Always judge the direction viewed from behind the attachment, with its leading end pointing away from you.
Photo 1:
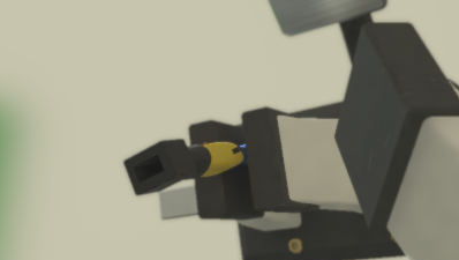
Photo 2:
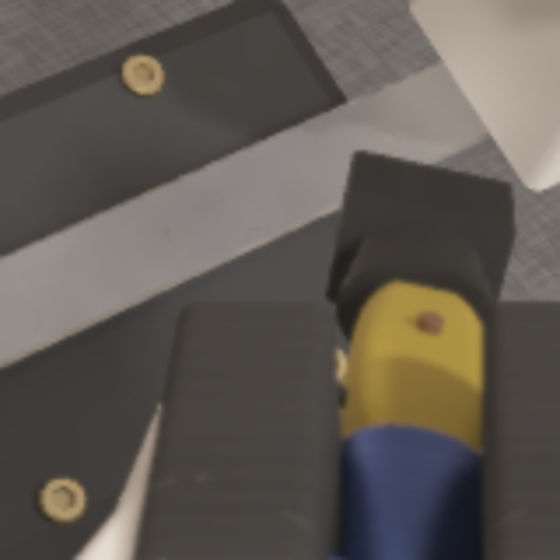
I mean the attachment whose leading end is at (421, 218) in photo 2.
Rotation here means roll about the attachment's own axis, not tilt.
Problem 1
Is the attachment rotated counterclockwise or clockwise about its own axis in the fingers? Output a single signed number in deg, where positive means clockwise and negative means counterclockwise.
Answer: 13
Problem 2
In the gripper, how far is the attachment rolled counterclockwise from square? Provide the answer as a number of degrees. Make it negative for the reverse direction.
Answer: -13
